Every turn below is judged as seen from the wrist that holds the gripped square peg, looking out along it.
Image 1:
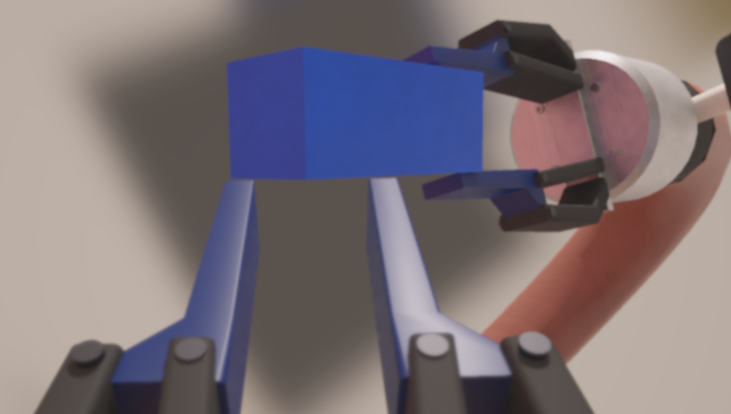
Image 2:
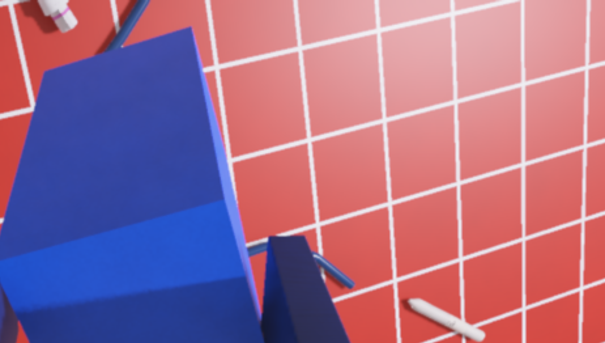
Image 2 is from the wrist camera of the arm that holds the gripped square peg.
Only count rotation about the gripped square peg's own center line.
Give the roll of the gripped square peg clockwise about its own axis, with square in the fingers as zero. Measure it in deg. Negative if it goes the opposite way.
-16
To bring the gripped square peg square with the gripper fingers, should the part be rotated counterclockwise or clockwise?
Clockwise
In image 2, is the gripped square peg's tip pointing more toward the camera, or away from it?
Away
